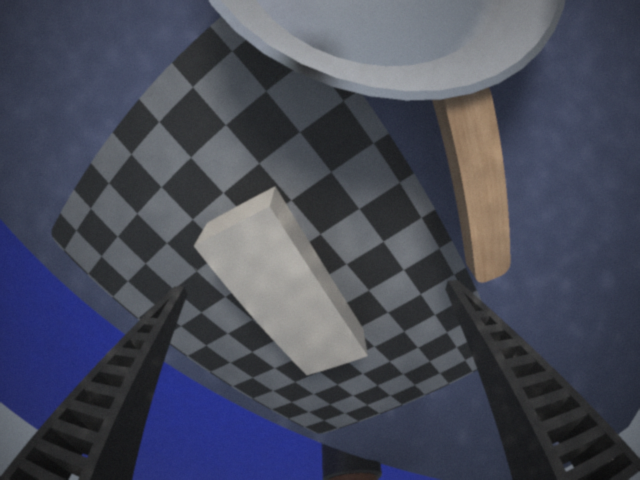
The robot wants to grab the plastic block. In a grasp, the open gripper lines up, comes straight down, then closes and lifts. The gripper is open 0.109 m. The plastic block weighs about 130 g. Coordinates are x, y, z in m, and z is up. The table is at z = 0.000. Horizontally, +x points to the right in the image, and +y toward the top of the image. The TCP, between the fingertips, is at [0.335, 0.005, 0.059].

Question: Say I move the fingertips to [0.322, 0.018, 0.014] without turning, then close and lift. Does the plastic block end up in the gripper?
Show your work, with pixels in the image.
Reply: Open fingertips: [186, 215] and [397, 210]
Their height above the table: 0.014 m
Way in: clear.
The fingers overlap it by 0.011 m from their tips.
They meet a corner or a slope.
That's too steep for friction to hold.
Answer: No.
